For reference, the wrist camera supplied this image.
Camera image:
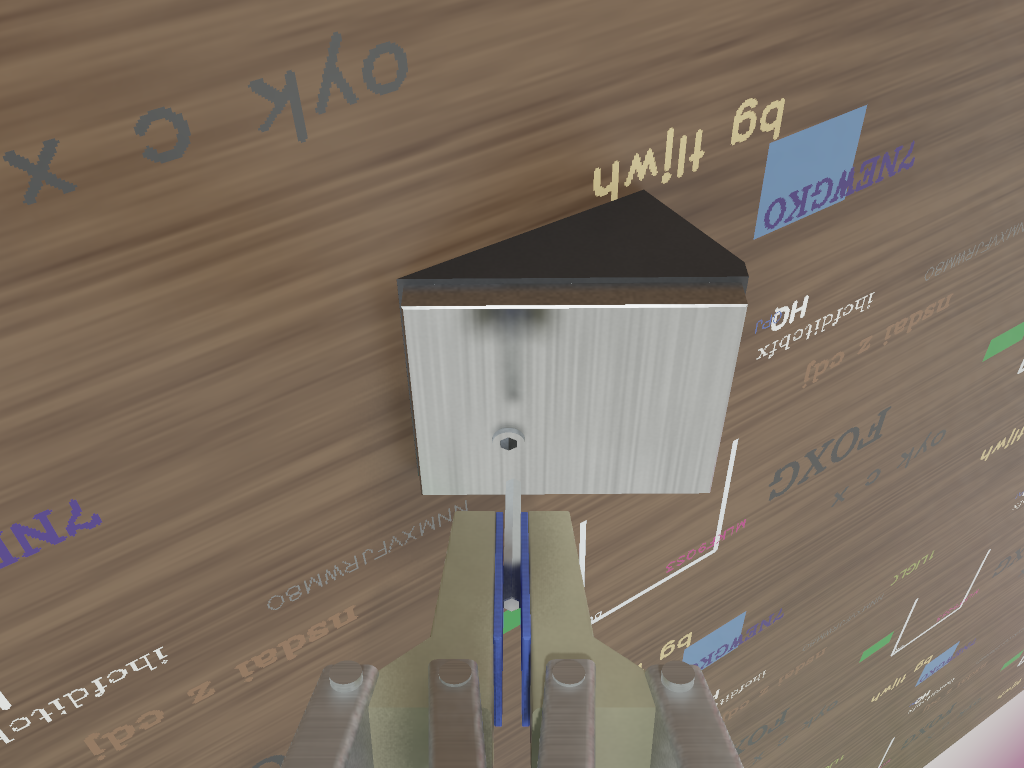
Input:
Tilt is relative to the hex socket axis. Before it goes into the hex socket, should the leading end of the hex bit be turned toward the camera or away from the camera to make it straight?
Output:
toward

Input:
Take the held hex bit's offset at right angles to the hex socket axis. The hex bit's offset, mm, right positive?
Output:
1 mm

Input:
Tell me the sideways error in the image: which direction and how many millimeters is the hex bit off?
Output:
Right, 1 mm

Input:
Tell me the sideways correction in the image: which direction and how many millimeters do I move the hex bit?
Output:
Left, 1 mm
